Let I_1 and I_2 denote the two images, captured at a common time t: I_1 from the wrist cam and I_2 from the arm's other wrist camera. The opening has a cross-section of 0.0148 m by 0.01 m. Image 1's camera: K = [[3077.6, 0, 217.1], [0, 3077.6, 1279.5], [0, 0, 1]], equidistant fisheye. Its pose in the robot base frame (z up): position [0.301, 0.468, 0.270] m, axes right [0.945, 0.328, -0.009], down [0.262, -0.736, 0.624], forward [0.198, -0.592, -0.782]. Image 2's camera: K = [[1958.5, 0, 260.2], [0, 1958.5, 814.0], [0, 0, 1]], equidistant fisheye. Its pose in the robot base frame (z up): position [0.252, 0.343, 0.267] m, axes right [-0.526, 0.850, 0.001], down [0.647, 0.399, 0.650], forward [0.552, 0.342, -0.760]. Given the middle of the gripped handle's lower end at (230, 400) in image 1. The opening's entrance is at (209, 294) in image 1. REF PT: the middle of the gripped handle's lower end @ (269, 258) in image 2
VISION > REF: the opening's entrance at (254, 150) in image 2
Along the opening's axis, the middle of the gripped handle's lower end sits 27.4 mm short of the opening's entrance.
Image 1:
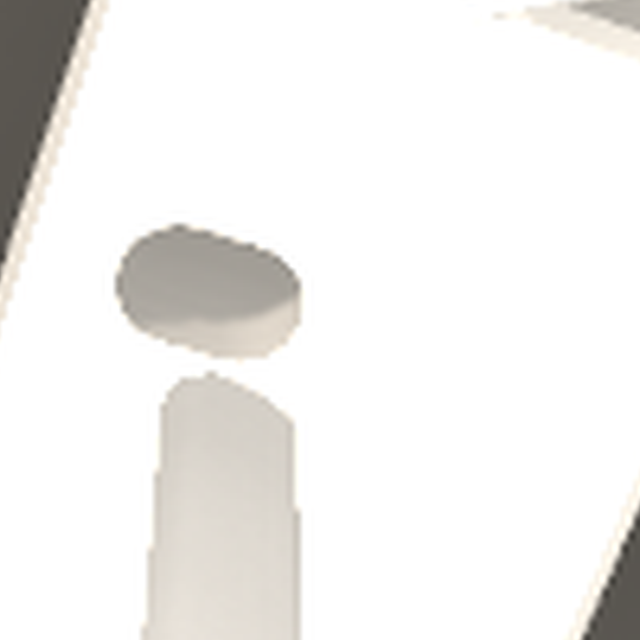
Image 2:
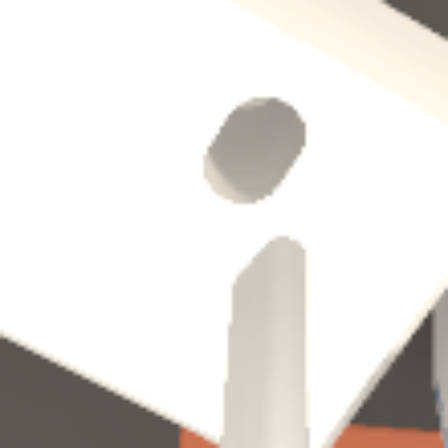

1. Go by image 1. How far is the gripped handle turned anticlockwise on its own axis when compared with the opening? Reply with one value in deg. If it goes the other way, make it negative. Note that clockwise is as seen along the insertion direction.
-8

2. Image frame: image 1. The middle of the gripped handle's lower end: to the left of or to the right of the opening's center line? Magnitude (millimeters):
Right, 1.7 mm

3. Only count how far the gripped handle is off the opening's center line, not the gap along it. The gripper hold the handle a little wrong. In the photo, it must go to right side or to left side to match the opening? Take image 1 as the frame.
Left side

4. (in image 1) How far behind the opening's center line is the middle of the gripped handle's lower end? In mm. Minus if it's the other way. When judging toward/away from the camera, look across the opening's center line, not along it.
-2.2

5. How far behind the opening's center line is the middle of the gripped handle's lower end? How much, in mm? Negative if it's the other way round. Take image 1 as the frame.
-2.2

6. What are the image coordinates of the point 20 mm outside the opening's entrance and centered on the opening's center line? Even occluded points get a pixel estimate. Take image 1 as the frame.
(206, 389)

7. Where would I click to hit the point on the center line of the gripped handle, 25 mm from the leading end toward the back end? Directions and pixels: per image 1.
(224, 559)

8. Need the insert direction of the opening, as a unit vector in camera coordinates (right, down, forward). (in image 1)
[0.01, -0.62, 0.78]

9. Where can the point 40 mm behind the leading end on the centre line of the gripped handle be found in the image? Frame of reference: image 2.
(263, 433)

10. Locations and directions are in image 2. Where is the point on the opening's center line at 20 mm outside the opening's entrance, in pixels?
(253, 214)

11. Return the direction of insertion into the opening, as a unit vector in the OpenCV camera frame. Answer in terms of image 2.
[0.00, -0.65, 0.76]

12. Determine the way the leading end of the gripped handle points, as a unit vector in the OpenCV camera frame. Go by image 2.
[0.02, -0.64, 0.77]

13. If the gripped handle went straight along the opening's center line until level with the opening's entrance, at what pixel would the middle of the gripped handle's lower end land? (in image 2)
(268, 167)

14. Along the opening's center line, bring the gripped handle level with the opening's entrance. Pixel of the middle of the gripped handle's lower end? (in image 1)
(232, 268)

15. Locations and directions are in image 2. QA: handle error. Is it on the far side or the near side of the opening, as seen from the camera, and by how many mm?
Far side, 2.2 mm

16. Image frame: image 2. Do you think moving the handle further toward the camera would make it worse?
No
